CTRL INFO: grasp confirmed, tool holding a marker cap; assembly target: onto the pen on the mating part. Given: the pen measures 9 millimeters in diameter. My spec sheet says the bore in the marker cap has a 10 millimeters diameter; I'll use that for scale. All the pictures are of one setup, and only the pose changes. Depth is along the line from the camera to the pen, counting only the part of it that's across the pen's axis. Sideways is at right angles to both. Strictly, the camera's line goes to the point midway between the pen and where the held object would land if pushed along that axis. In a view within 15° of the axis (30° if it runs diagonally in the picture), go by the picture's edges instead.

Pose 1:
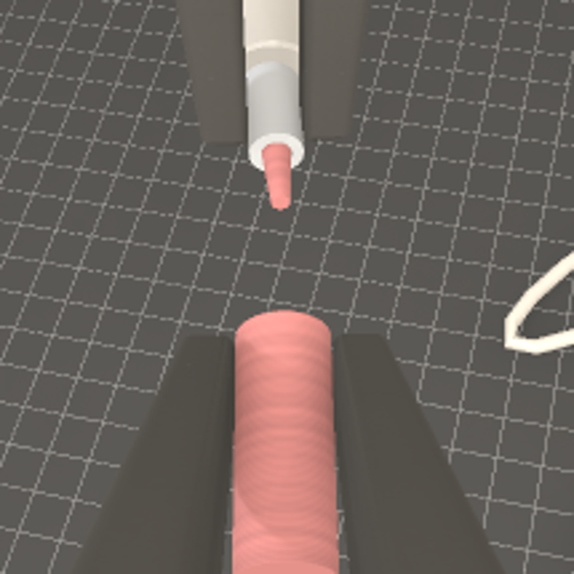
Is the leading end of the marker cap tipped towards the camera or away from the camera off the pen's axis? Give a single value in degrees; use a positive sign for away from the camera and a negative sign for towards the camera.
-4

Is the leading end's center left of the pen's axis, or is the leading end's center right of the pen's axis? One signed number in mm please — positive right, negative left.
-1.2

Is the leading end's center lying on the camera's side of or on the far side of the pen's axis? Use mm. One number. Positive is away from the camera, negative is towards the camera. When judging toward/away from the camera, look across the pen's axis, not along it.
-0.8

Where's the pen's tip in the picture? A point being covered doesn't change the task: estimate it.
[280, 202]

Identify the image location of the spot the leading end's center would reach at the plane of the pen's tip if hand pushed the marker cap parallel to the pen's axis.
[272, 199]

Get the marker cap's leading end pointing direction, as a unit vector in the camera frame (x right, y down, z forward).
[-0.01, -0.86, 0.51]

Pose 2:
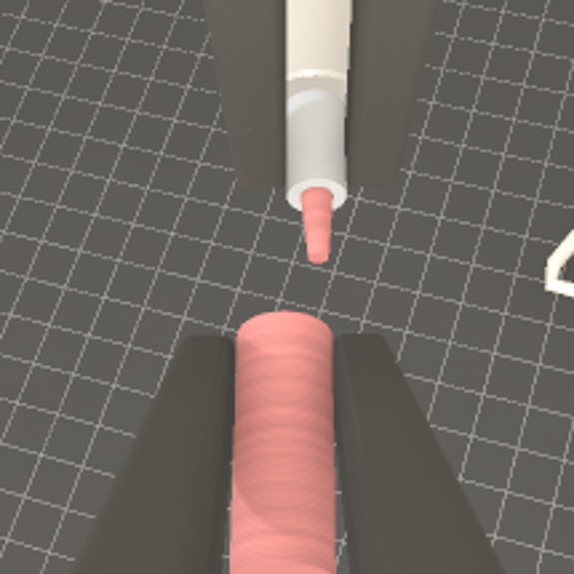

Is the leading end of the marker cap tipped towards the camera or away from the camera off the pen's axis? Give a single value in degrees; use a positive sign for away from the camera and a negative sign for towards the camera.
3

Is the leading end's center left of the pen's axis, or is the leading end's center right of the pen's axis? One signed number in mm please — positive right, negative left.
-4.7

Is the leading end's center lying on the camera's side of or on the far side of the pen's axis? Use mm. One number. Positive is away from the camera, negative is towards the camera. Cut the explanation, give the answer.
2.7

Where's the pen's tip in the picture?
[318, 257]

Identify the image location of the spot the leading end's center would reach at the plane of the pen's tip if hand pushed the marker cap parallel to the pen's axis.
[283, 269]

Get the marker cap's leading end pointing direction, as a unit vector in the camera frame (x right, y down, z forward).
[0.01, -0.87, 0.50]

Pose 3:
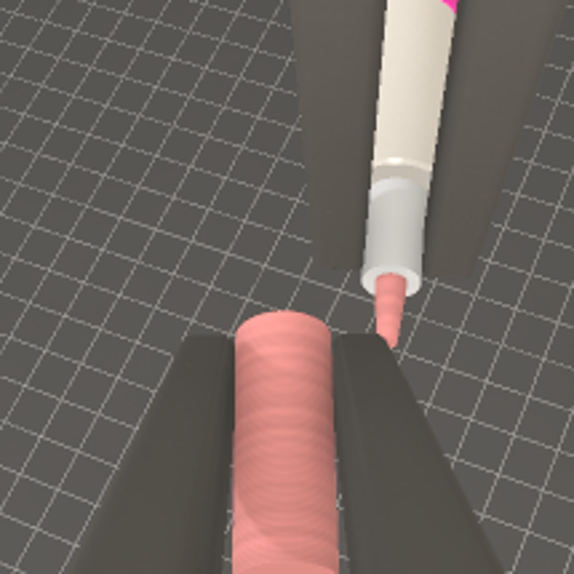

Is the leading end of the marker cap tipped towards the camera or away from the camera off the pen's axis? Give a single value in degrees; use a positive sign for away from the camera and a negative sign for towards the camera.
0

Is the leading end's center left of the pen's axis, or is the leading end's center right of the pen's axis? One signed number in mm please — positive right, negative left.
-13.7

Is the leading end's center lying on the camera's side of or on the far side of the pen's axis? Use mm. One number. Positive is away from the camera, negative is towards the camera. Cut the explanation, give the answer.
-3.1

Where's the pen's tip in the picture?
[386, 342]

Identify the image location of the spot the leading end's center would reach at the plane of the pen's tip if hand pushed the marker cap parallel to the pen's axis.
[285, 321]

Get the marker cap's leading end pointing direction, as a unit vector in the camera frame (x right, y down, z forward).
[-0.01, -0.86, 0.51]

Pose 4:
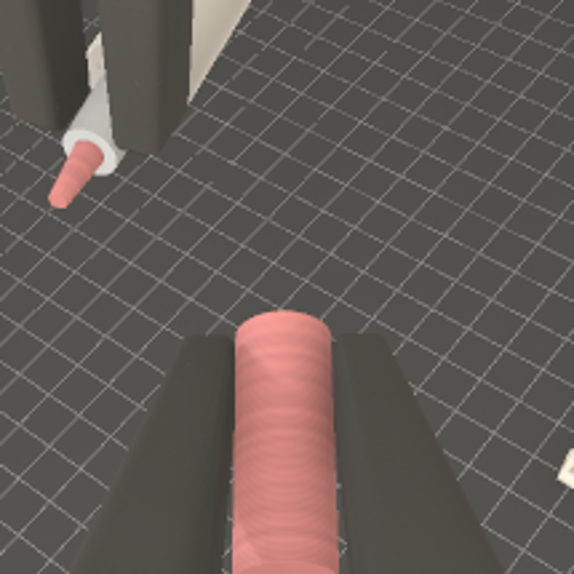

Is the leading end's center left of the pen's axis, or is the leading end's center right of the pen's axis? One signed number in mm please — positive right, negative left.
34.2

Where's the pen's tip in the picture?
[57, 201]

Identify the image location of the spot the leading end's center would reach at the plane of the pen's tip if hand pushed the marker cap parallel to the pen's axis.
[294, 312]

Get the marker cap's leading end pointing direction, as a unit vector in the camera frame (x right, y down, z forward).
[-0.01, -0.86, 0.51]

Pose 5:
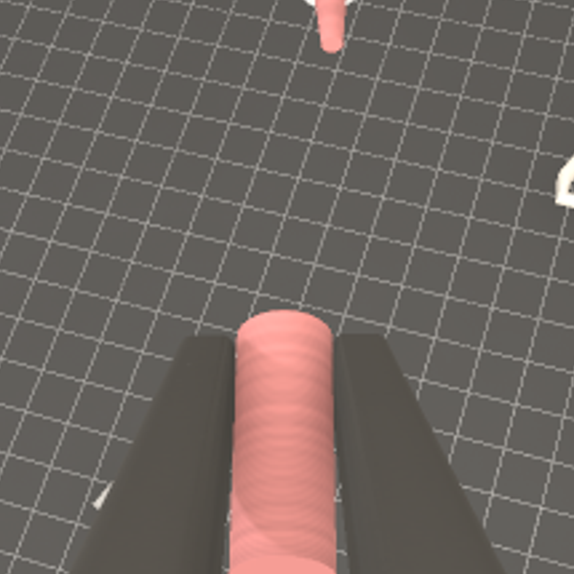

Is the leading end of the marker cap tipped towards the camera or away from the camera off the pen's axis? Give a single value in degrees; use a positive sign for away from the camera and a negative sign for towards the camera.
6

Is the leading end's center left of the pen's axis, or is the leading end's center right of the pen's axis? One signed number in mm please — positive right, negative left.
-6.9

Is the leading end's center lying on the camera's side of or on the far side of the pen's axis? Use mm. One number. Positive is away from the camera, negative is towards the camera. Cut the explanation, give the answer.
20.7

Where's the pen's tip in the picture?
[332, 44]

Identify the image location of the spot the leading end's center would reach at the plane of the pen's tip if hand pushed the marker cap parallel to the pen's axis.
[282, 146]

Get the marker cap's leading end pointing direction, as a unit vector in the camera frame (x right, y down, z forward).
[0.01, -0.84, 0.54]

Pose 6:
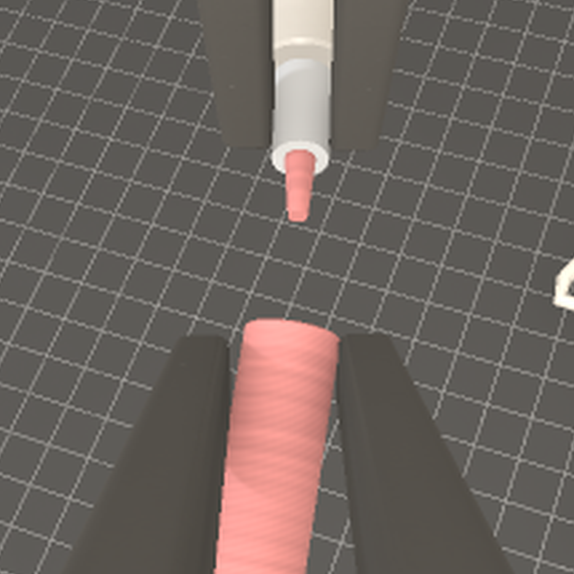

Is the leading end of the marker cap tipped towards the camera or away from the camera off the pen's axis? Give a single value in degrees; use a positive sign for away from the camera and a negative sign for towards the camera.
-17

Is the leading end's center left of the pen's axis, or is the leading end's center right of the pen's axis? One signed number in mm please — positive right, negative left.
0.0

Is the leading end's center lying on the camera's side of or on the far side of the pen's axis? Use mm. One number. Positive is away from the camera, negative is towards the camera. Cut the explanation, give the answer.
-0.4

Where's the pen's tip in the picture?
[297, 216]

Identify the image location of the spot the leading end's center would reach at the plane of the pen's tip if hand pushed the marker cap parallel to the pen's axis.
[297, 214]

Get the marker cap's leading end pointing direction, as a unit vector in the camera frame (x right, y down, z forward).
[0.16, -0.97, 0.21]

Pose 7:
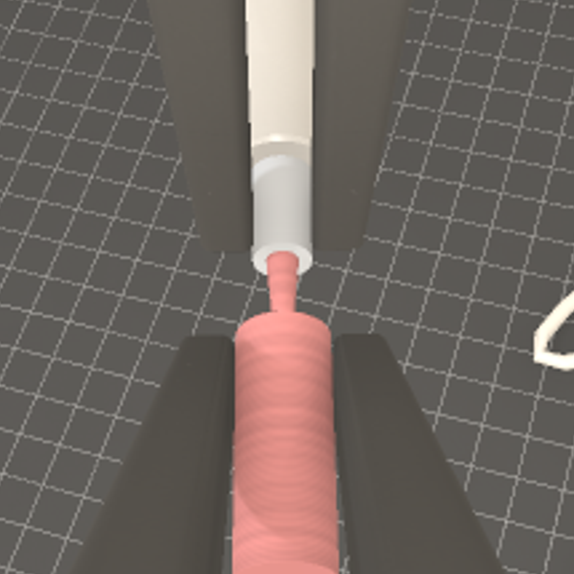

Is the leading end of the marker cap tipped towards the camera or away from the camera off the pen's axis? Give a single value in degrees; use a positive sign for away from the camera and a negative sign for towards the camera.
0

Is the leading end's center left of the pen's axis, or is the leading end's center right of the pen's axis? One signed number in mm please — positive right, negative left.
0.0

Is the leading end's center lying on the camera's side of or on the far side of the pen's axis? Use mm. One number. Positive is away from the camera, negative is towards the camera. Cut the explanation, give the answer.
0.0

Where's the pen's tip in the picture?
[283, 321]

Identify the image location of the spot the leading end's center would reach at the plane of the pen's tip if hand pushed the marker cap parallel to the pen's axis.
[283, 321]

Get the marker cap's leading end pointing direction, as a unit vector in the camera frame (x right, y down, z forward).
[-0.01, -0.86, 0.51]

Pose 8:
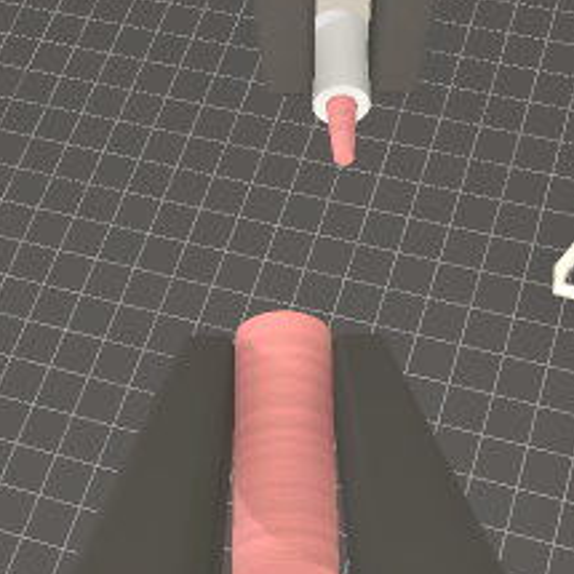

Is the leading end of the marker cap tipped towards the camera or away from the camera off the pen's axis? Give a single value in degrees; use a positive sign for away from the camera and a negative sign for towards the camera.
0

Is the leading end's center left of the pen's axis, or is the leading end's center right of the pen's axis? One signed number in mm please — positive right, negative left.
-8.8

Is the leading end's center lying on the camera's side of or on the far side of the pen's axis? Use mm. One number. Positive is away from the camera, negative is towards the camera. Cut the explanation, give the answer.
3.9

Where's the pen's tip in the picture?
[343, 158]

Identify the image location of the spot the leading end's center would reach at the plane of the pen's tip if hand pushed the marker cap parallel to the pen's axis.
[281, 178]

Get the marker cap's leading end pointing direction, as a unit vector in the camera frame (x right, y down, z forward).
[-0.01, -0.86, 0.51]
